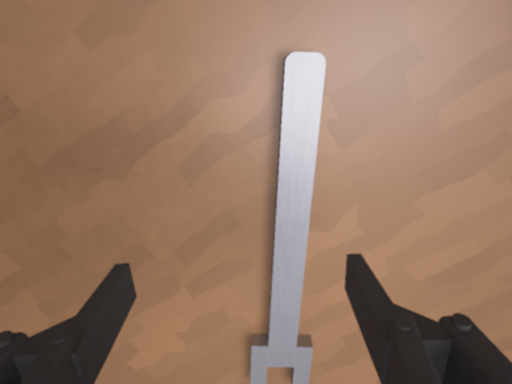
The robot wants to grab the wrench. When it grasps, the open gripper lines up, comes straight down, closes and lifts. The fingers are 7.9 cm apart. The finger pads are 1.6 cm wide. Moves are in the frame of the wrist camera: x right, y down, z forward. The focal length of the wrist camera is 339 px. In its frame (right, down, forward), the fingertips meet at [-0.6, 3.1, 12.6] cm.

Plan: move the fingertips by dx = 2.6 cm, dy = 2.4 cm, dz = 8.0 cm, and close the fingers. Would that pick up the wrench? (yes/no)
no
